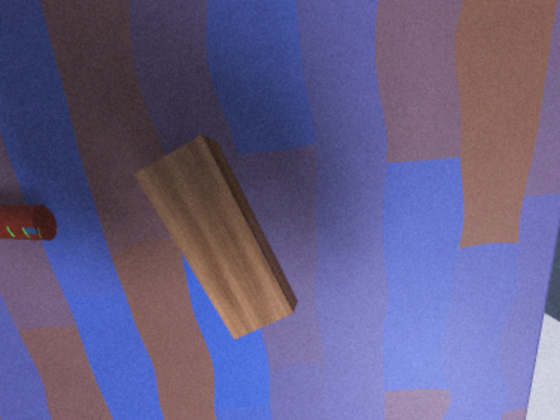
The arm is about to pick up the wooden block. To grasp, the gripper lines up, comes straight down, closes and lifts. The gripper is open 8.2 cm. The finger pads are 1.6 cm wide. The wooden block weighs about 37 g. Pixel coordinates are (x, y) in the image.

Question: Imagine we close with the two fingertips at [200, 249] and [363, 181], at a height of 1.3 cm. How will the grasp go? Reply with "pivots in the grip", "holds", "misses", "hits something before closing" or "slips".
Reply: hits something before closing
